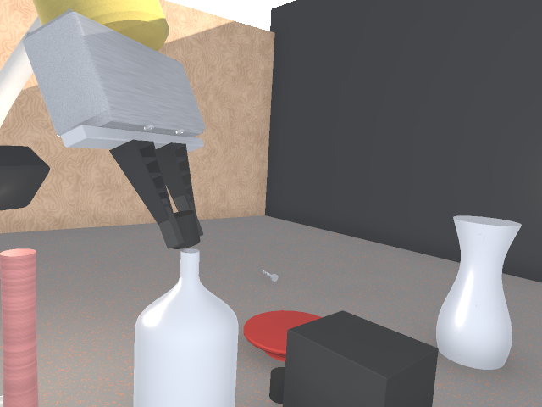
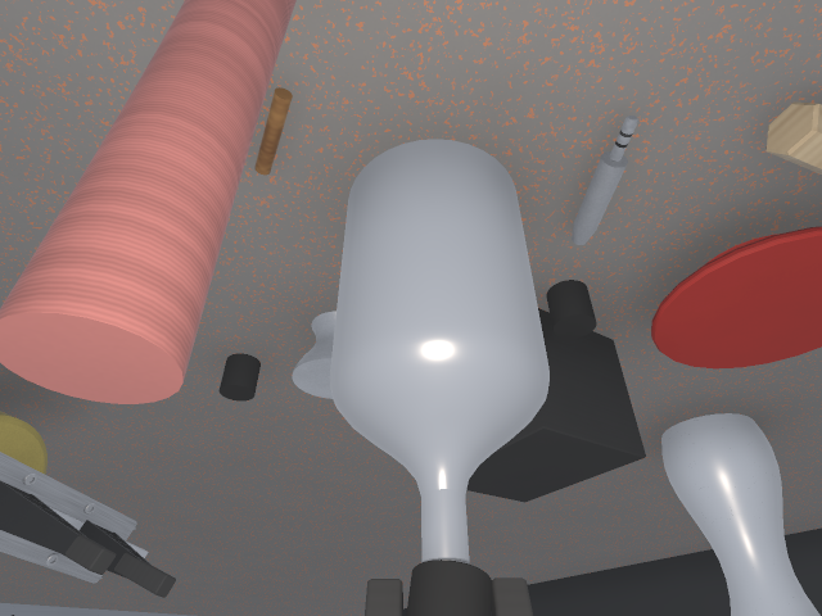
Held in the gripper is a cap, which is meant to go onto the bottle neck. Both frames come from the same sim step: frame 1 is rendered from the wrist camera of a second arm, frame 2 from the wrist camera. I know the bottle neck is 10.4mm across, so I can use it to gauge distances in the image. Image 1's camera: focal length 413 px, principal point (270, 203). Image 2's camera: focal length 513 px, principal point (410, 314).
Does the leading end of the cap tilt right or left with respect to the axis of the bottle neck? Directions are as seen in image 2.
right

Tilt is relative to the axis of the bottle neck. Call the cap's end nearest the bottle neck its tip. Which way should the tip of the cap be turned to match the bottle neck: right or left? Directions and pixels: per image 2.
Left

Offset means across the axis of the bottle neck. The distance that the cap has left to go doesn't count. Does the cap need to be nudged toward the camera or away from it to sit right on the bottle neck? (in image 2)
Away from it

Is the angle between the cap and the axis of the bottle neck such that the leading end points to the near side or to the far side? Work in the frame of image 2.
far side

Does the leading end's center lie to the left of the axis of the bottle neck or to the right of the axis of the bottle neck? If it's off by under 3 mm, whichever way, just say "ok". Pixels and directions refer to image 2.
ok
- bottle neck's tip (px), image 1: (190, 250)
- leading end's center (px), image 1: (185, 244)
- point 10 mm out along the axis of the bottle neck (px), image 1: (190, 233)
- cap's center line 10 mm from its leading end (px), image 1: (182, 227)
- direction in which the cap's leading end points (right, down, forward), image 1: [0.17, 0.97, 0.20]
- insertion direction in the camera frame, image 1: [-0.06, 0.99, 0.12]
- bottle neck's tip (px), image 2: (445, 563)
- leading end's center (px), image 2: (451, 576)
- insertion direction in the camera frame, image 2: [0.00, -0.81, 0.59]
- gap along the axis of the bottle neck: 3.1 mm
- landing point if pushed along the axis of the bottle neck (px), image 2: (450, 560)
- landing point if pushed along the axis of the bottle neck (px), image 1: (185, 249)
